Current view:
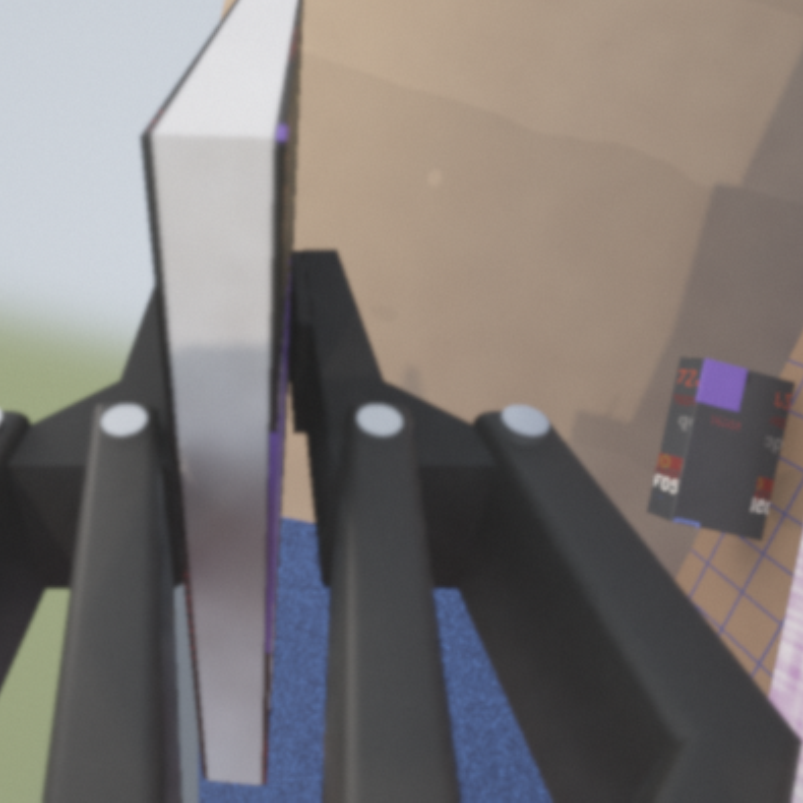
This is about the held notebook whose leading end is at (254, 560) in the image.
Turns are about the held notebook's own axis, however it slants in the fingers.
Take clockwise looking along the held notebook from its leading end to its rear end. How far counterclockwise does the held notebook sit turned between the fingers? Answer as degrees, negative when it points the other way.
5
